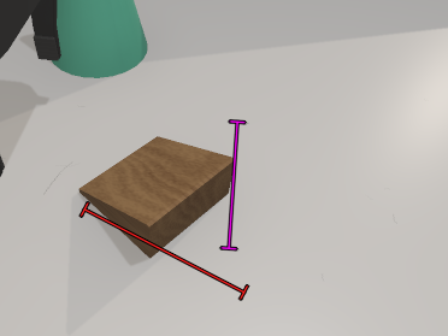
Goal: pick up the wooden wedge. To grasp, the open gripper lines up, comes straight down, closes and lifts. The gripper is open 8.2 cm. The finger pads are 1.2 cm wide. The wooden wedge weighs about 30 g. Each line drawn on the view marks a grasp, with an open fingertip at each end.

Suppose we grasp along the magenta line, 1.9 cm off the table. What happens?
It slips out as the fingers close.
